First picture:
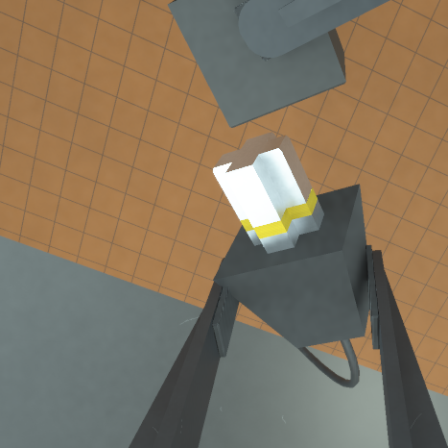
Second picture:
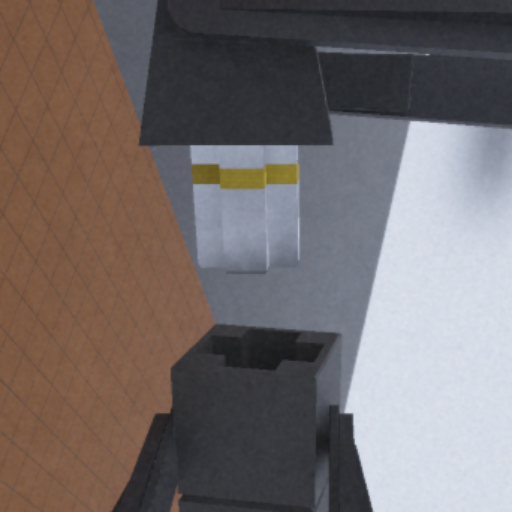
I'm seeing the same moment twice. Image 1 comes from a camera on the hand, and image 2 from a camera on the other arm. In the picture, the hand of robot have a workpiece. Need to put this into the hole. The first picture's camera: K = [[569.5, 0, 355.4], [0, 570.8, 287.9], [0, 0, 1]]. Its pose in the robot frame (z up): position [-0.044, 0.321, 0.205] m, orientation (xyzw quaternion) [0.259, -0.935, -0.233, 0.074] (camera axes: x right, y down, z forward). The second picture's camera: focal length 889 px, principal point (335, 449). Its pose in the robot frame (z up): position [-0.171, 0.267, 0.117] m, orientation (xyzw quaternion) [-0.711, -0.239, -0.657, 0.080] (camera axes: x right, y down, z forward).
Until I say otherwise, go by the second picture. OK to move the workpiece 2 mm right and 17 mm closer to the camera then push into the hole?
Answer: Not yet. Turn the workpiece 11 degrees clockwise, as seen from its tail end. Then make that move, and guide it straight in.

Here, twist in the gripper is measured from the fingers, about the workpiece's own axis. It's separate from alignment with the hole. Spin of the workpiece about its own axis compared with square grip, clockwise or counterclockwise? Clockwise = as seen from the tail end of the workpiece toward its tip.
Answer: counterclockwise
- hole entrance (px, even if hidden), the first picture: (291, 89)
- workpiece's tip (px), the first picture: (249, 151)
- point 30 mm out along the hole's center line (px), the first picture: (344, 212)
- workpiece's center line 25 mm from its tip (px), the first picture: (294, 239)
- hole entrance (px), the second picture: (261, 348)
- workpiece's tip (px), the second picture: (250, 262)
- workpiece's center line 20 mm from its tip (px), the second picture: (245, 146)
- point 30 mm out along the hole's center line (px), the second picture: (258, 163)
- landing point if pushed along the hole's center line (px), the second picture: (251, 319)
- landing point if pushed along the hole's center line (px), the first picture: (227, 108)
